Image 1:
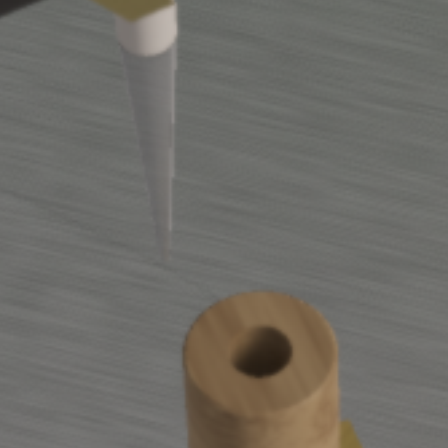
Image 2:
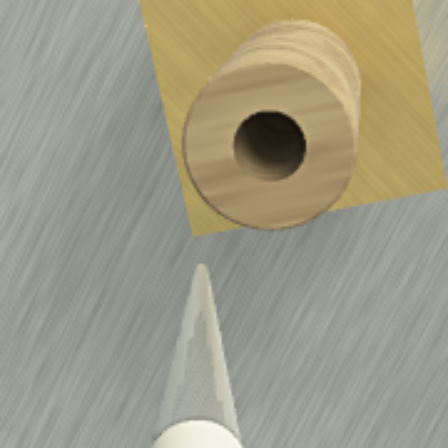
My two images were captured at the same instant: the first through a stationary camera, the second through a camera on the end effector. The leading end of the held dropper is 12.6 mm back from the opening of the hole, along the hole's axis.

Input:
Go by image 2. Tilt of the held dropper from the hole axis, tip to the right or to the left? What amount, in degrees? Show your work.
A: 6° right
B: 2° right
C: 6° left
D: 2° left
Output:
Tip at [201, 270]
30 mm back along its center line: [198, 385]
If it were straight, that would be at [151, 379]
The difference has a component of 46.2 px to the right
At about 14.06 px/mm, that's 46.2 / 14.06 = 3.3 mm
Its tail end leans asin(3.3 / 30) = 6° that way, so its tip points to the left
Final answer: C
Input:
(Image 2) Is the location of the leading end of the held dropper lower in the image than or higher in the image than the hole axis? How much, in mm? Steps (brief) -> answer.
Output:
Tip at [201, 270], hole at [269, 146]
Gap along the axis ≈ 12.6 mm
Pushed straight in, it lands at [216, 237]
Its miss has a component of 90.9 px toward the bottom of the picture
Scale that way ≈ 9.72 px/mm
Offset = 90.9 / 9.72 = 9.4 mm
Final answer: 9.4 mm lower
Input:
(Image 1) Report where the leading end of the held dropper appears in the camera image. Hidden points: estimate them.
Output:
[165, 257]
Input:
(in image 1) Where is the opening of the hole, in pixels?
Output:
[260, 351]
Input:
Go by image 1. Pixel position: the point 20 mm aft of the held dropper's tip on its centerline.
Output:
[157, 159]
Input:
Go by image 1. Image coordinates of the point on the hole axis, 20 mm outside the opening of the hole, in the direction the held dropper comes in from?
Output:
[255, 242]
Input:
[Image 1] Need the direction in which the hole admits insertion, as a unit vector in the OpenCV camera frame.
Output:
[-0.01, 0.54, 0.84]
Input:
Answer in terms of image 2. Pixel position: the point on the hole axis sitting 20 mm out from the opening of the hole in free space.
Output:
[253, 186]
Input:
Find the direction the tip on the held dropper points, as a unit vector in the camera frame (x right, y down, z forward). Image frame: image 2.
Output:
[-0.15, -0.21, 0.97]
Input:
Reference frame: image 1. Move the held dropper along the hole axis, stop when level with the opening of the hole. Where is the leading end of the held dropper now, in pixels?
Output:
[169, 325]
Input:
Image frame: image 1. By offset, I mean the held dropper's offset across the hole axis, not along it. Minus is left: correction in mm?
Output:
10.0 mm
